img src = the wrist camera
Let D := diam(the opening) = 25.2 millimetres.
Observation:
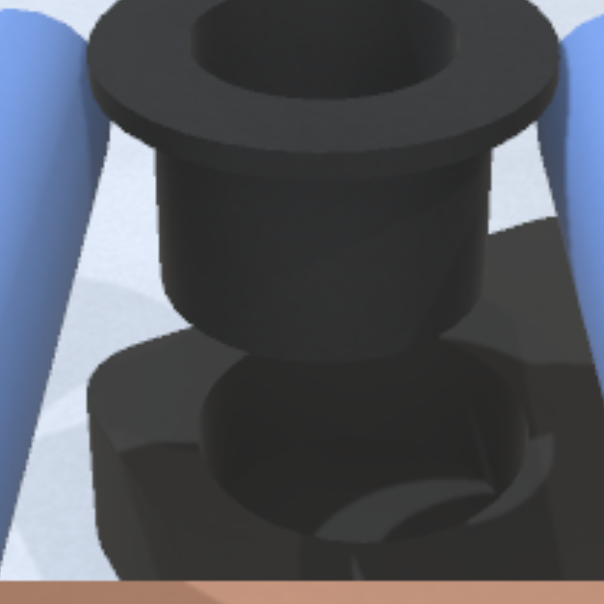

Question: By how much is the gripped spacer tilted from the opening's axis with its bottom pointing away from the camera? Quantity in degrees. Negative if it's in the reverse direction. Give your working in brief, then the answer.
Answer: Bottom at [323, 262]
10 mm back along its center line: [323, 147]
If it were straight, that would be at [323, 147]
The difference has a component of 0.0 px farther from the camera
At about 6.71 px/mm, that's 0.0 / 6.71 = 0.0 mm
Its rear end leans asin(0.0 / 10) = 0° that way
=> 0
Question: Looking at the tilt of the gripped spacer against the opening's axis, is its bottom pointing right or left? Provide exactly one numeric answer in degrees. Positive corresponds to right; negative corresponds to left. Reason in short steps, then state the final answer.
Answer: Bottom at [323, 262]
10 mm back along its center line: [323, 147]
If it were straight, that would be at [323, 147]
The difference has a component of 0.0 px left
At about 13.64 px/mm, that's 0.0 / 13.64 = 0.0 mm
Its rear end leans asin(0.0 / 10) = 0° that way
=> 0
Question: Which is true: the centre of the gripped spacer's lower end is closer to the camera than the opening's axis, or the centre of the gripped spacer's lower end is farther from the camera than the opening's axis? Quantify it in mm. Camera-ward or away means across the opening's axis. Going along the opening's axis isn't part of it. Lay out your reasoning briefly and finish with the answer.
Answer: Bottom at [323, 262], opening at [362, 423]
Gap along the axis ≈ 11.7 mm
Pushed straight in, it lands at [323, 388]
Its miss has a component of 34.6 px farther from the camera
Scale that way ≈ 8.28 px/mm
Offset = 34.6 / 8.28 = 4.2 mm
=> 4.2 mm farther
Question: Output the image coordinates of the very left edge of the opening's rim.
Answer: [198, 421]
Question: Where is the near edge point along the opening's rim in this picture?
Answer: [364, 542]
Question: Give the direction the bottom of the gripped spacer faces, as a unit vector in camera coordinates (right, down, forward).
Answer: [0.00, 0.92, 0.40]
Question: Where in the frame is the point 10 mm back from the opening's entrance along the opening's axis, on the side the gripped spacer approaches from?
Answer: [364, 314]
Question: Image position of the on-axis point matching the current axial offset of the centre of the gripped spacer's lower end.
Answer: [364, 294]
